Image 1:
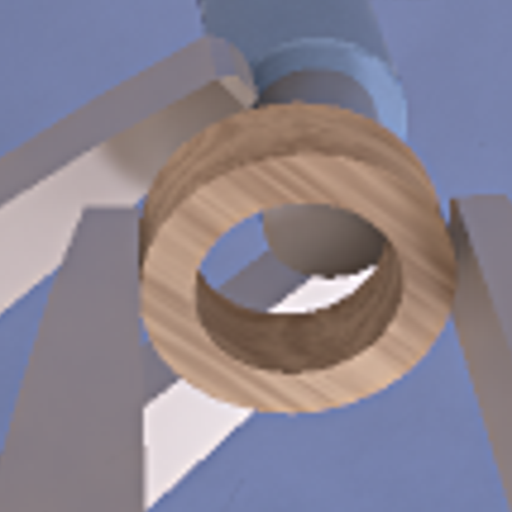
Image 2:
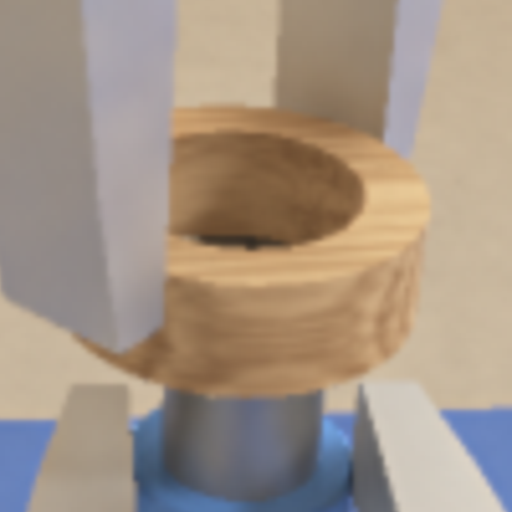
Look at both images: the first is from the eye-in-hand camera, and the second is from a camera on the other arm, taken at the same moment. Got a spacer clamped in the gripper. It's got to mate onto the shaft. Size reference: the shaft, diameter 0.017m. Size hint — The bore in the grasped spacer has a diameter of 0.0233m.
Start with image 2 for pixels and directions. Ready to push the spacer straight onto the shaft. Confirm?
Not yet. Move the spacer 5.3 mm to the far side. Then slide it straight on.
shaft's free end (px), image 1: [335, 219]
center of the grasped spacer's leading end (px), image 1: [289, 233]
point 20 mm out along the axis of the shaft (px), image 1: [357, 318]
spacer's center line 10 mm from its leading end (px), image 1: [297, 282]
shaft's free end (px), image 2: [253, 270]
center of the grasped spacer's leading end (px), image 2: [235, 294]
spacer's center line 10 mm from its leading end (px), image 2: [241, 203]
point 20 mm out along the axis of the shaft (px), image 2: [265, 86]
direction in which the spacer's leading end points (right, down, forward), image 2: [-0.01, 0.88, 0.48]
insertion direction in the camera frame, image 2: [-0.01, 0.88, 0.48]
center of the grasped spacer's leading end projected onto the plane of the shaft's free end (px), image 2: [235, 296]
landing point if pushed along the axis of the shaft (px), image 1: [289, 232]
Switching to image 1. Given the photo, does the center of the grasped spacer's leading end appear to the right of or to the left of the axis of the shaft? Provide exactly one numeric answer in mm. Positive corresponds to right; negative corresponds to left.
-5.5
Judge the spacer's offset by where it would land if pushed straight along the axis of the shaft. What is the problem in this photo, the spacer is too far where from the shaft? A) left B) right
A
